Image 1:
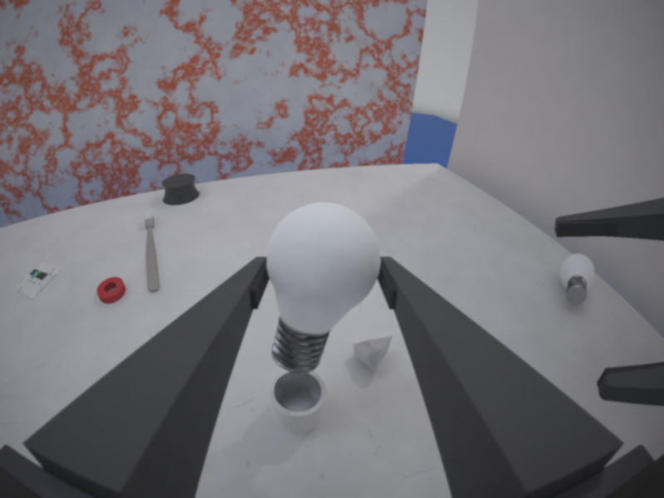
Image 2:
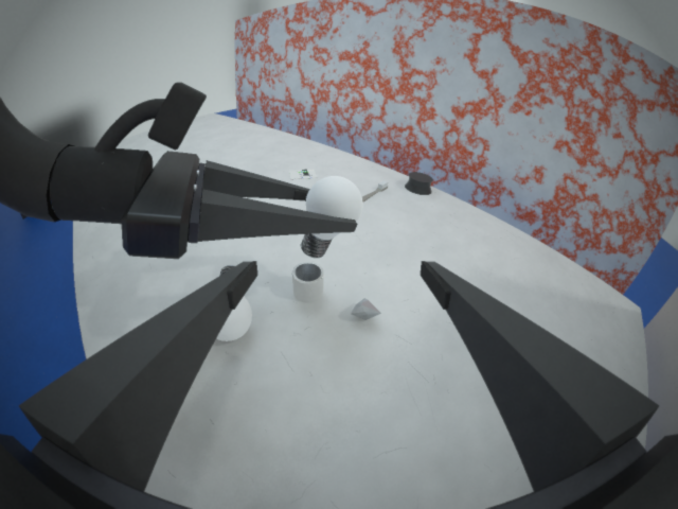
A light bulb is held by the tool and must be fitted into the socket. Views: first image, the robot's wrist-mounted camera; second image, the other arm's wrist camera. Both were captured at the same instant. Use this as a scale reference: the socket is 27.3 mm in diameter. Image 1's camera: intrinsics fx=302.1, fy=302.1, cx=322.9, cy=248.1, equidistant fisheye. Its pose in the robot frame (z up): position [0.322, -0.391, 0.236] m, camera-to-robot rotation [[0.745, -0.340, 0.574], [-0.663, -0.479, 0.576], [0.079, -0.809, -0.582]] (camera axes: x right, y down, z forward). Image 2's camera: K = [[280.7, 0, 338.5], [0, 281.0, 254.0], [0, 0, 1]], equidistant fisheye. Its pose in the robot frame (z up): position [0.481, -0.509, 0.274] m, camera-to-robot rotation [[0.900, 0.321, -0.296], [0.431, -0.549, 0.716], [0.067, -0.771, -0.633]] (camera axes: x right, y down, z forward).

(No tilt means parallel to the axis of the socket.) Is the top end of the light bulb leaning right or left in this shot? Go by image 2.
Right.

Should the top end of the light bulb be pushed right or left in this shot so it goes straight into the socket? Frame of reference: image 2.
Left.

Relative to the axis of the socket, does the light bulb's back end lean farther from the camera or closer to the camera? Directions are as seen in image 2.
Closer

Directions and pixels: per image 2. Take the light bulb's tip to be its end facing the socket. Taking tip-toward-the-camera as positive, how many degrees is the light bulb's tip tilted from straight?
-5 degrees

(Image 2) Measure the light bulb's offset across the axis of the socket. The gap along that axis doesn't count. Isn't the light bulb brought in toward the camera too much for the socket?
No

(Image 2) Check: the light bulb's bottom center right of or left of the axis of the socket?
Right

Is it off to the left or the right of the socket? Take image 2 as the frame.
right

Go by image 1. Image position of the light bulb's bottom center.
[295, 357]

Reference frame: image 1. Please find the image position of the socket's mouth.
[297, 390]

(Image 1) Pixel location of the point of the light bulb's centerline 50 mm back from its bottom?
[319, 271]

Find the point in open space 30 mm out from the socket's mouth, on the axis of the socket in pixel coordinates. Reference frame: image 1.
[298, 363]

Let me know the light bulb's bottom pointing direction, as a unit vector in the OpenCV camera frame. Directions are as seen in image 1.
[-0.26, 0.91, 0.32]

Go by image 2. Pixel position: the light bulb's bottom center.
[312, 249]

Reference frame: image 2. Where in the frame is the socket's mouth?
[308, 272]

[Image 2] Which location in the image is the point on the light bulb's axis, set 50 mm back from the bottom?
[331, 209]

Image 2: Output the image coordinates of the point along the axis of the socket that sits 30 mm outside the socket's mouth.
[307, 249]

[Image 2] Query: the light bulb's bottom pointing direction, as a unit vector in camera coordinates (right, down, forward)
[-0.39, 0.67, 0.63]

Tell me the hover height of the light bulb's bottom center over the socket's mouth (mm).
27 mm

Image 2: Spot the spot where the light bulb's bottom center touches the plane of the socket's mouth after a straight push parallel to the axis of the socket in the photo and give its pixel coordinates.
[312, 269]

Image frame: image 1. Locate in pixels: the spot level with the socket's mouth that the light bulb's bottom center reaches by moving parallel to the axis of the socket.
[294, 382]

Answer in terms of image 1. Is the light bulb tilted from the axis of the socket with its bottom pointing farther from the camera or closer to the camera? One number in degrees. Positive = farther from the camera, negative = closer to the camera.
-16

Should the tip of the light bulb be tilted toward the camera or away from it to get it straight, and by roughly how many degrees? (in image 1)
Away from the camera, 16°

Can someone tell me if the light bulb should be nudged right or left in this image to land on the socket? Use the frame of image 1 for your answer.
It should be nudged right.

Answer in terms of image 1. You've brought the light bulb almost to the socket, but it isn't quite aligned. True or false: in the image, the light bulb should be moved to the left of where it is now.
False
